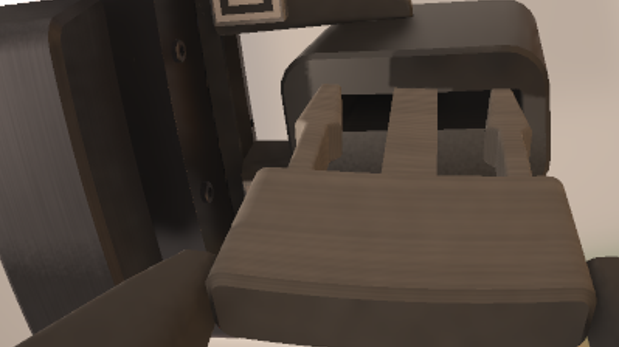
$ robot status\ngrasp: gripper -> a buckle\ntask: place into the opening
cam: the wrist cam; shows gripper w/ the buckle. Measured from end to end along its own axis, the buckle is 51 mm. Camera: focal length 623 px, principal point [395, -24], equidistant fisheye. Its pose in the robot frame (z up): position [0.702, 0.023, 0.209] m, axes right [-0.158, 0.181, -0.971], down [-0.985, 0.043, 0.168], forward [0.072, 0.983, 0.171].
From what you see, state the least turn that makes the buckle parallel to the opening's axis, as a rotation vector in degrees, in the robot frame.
[-4, 1, 6]
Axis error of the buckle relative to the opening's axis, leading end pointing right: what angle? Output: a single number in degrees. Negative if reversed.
-7
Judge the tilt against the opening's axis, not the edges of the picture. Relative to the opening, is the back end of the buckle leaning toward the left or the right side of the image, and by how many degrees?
Toward the right side, 7 degrees
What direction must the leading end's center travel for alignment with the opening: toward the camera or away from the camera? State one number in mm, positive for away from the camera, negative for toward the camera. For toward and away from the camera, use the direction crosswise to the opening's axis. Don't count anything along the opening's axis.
5.8
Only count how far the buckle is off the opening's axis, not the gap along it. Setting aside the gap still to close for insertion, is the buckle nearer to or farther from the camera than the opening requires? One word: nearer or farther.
nearer
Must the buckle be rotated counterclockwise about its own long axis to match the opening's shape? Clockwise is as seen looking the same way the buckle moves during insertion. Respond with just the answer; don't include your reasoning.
Yes
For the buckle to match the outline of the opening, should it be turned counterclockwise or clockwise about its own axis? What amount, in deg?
Counterclockwise, 6°
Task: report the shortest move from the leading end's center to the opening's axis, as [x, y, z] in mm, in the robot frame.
[-6.1, 1.4, 0.5]
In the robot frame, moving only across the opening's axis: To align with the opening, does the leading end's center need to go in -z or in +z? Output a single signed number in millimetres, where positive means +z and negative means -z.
0.5
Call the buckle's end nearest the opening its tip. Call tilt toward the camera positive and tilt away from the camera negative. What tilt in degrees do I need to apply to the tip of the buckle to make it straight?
-3°
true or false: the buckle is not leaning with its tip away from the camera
true
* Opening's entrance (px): [427, 111]
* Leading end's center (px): [415, 105]
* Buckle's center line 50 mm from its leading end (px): [398, 324]
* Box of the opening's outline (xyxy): [332, 88, 524, 131]
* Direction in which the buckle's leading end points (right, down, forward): [0.06, -0.26, 0.96]
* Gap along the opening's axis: 12.6 mm
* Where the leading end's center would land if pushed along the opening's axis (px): [424, 81]
